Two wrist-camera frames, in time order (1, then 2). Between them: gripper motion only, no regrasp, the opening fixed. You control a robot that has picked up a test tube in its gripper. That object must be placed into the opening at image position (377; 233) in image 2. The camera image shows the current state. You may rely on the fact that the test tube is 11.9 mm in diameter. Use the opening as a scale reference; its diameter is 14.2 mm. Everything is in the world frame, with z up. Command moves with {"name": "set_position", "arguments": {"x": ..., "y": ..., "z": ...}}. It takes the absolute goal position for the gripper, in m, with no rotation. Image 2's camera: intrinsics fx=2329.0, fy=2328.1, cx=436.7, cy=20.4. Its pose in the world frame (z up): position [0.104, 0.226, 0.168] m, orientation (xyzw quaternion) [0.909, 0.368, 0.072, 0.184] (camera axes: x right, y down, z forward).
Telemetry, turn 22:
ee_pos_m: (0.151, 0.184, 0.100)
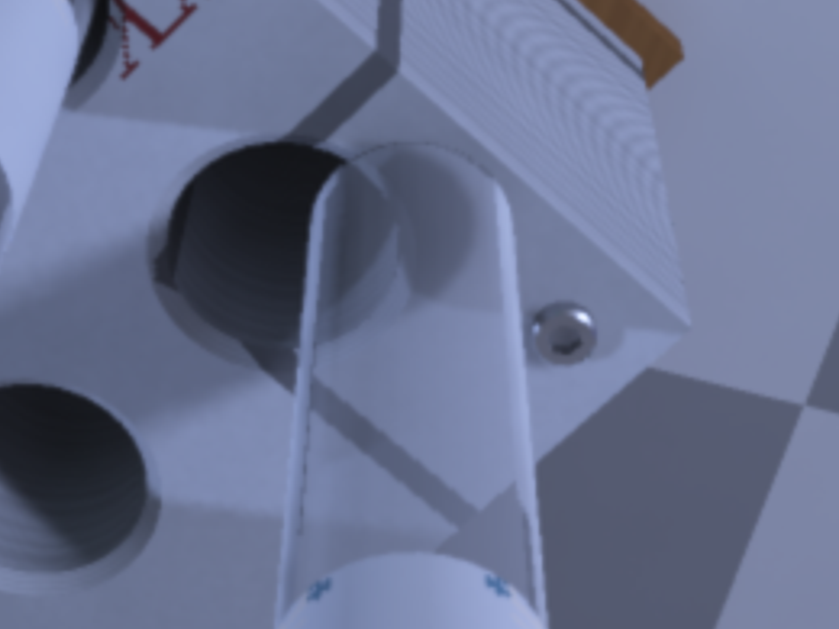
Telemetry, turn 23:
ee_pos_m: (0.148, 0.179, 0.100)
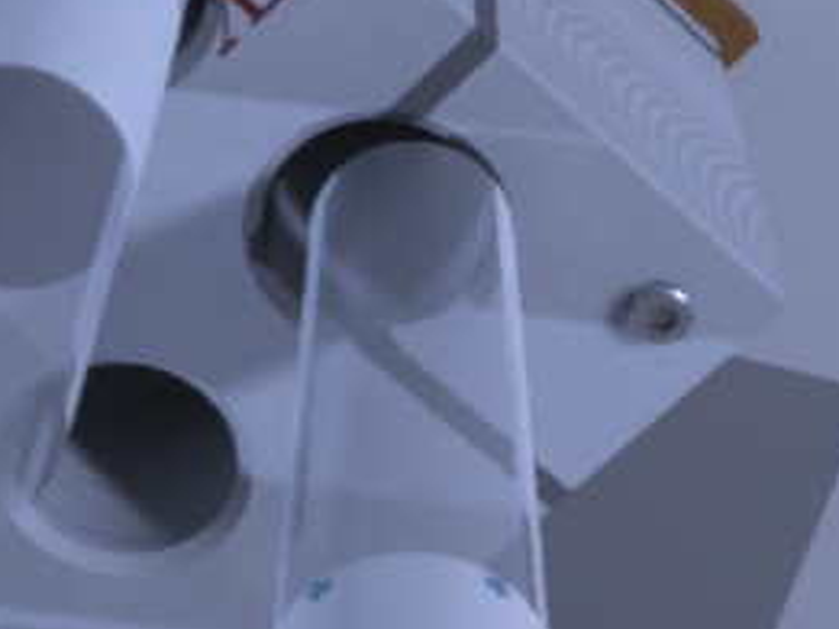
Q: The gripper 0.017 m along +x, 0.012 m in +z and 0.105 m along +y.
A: {"name": "set_position", "arguments": {"x": 0.165, "y": 0.284, "z": 0.112}}
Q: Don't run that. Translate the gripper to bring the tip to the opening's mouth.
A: {"name": "set_position", "arguments": {"x": 0.147, "y": 0.177, "z": 0.099}}
